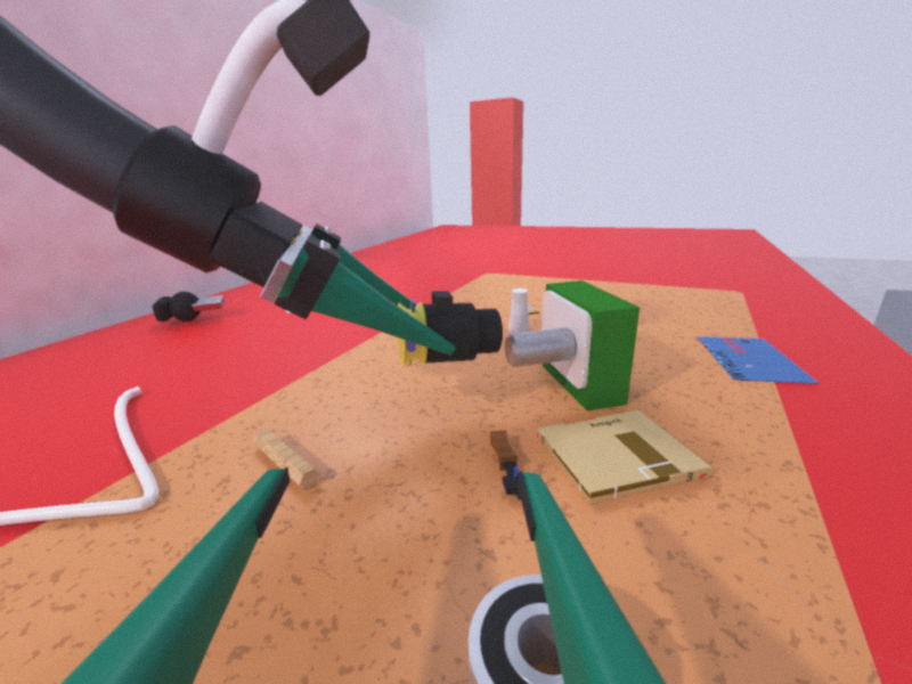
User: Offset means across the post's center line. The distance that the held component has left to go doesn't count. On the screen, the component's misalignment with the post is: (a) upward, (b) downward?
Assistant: (a) upward

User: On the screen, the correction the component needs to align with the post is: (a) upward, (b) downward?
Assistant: (b) downward

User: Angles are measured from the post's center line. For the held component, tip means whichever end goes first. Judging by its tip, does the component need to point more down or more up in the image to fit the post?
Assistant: up

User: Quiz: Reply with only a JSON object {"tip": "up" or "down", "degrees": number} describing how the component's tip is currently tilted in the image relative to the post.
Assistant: {"tip": "down", "degrees": 4}
